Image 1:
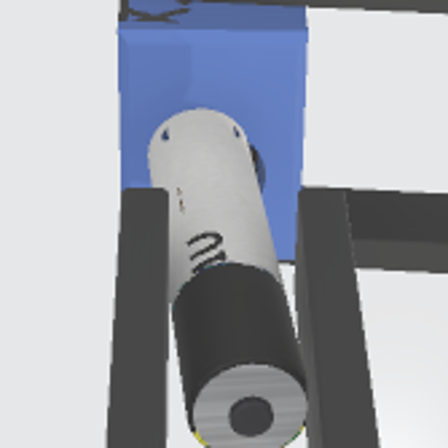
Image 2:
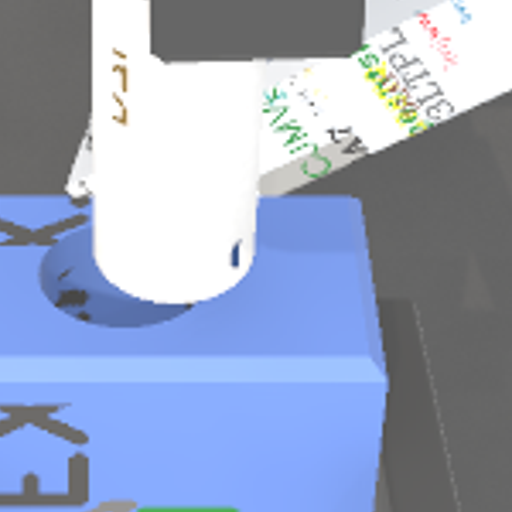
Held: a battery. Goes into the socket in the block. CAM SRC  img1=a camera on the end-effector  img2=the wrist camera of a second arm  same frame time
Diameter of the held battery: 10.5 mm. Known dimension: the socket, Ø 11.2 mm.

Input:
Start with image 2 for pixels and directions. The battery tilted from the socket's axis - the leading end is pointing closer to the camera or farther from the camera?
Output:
Farther

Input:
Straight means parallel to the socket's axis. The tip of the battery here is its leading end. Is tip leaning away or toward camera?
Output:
away
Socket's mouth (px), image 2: [124, 273]
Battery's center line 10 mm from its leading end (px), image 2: [177, 133]

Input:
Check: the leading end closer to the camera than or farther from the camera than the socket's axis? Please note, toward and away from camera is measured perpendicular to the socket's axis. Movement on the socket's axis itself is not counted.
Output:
Farther

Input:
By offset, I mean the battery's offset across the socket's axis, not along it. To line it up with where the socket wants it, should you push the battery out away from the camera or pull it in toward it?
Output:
Pull in
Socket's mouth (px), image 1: [212, 176]
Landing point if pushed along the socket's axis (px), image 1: [198, 149]
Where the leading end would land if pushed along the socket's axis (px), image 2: [173, 259]
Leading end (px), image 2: [173, 251]
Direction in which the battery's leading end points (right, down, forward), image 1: [-0.12, -0.53, 0.84]
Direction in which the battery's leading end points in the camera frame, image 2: [0.00, 0.68, 0.73]
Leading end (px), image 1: [198, 151]
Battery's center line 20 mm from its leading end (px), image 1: [218, 255]

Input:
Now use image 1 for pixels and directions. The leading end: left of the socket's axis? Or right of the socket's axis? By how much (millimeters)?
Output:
1.5 mm left

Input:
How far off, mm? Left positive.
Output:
1.5 mm
